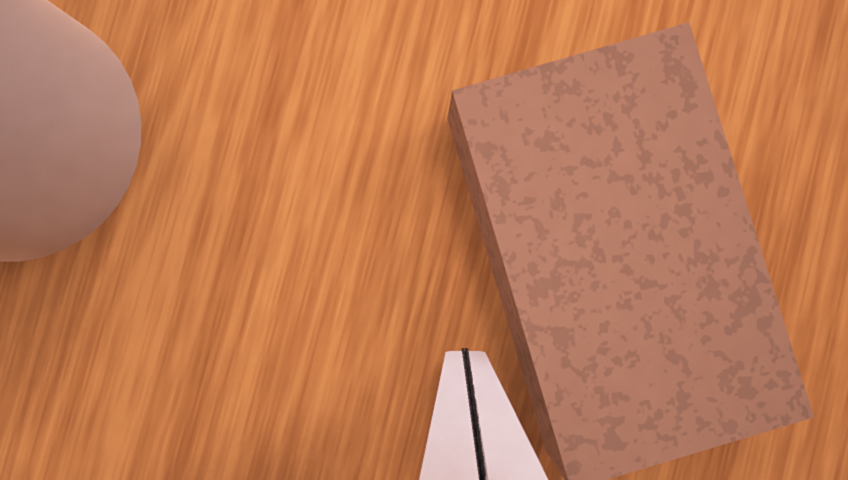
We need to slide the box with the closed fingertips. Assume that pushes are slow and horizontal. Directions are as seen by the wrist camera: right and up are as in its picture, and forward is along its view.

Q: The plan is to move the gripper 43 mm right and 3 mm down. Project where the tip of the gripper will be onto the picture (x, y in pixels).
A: (644, 376)

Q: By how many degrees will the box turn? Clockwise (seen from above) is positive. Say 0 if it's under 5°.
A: -31

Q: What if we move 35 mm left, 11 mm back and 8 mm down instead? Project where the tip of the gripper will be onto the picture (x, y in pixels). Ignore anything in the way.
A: (305, 412)

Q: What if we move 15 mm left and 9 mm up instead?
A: (402, 326)

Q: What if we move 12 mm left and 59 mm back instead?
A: (407, 472)

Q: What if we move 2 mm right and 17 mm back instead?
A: (478, 383)
